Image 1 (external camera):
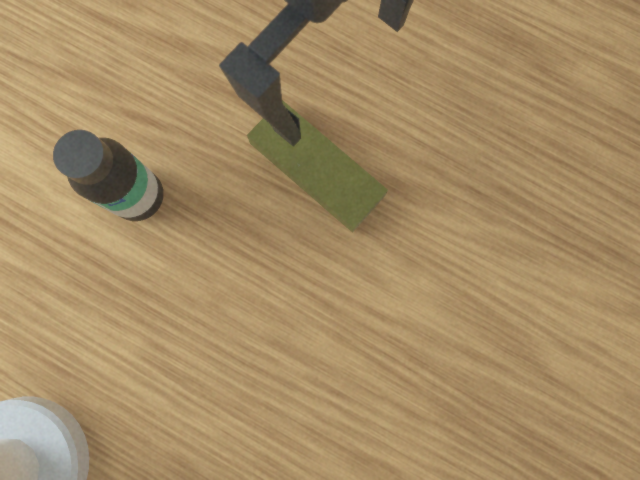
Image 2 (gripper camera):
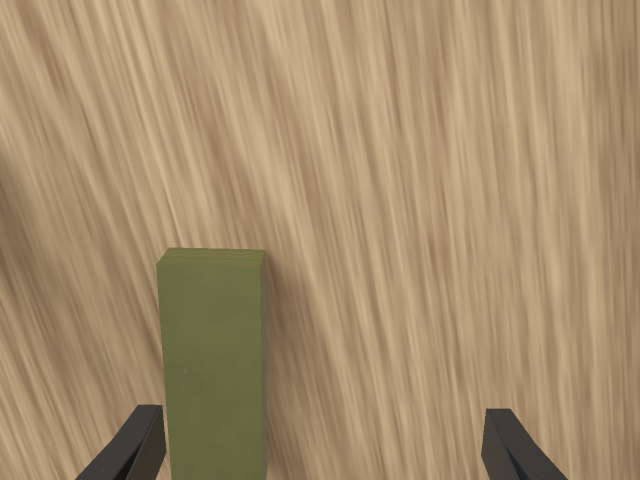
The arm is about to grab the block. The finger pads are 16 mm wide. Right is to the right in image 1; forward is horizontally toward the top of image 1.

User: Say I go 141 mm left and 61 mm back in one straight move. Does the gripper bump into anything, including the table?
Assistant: Yes
